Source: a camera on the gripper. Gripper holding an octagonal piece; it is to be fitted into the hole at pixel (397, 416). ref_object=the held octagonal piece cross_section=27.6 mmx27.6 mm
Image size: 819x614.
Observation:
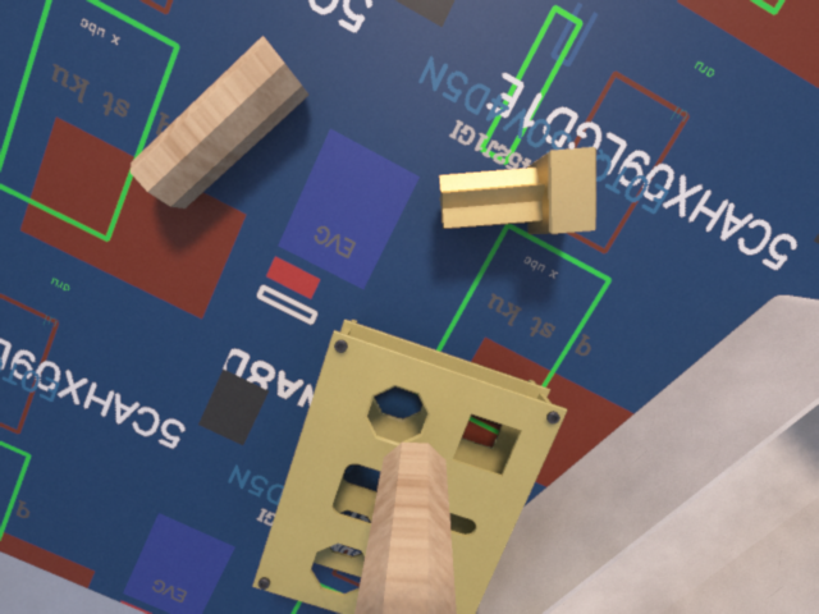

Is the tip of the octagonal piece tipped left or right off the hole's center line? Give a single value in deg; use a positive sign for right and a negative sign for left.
0.9

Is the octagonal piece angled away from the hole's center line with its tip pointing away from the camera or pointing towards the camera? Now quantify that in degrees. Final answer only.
3.8° towards

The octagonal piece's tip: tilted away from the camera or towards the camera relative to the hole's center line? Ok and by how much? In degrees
3.8° towards

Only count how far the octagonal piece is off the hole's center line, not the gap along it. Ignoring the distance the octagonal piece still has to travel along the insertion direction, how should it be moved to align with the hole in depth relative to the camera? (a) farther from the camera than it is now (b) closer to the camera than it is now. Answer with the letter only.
b

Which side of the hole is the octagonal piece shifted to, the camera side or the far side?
The far side, 15.7 mm.
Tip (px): (414, 469)
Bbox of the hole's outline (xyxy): [367, 388, 426, 443]
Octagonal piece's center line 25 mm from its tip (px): (411, 514)
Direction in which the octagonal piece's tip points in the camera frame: [0.03, -0.24, 0.97]
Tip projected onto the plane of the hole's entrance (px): (415, 447)
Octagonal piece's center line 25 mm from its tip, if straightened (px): (413, 511)
